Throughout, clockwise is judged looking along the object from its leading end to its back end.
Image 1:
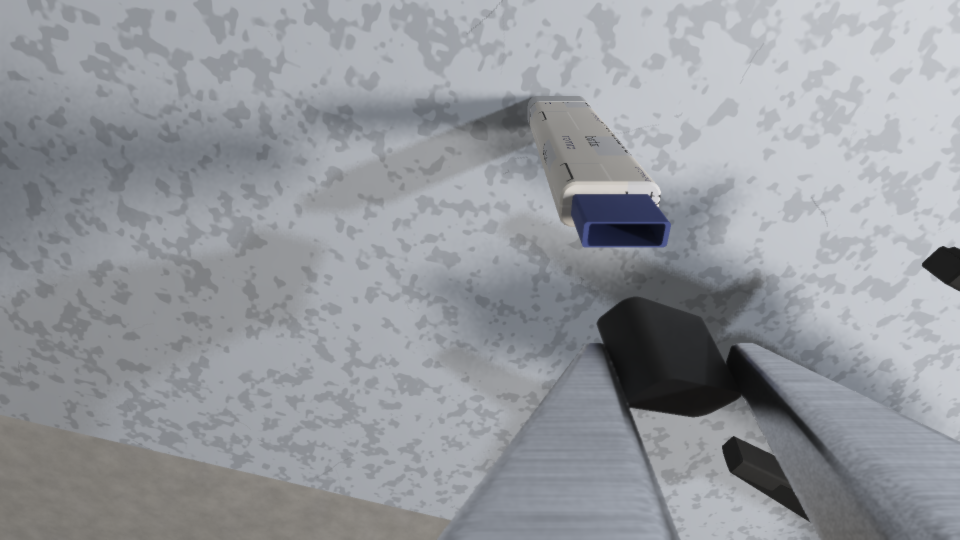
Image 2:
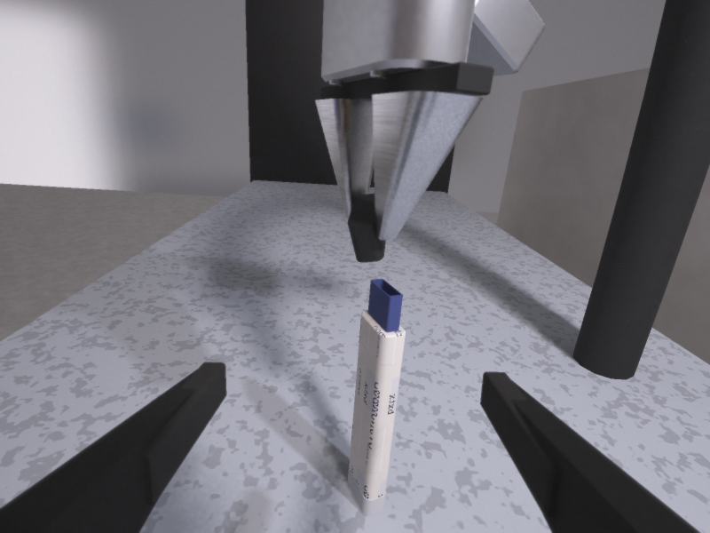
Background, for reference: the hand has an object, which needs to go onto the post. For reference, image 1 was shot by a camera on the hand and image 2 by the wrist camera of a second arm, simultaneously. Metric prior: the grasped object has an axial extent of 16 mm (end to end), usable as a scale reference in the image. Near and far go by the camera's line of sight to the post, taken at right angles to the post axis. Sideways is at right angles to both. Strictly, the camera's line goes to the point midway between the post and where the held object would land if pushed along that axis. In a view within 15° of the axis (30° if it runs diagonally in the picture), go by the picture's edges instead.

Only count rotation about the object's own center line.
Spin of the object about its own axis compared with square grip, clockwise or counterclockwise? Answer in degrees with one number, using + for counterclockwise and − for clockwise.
+34
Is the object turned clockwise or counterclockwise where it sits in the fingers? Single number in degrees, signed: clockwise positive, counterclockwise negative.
-34
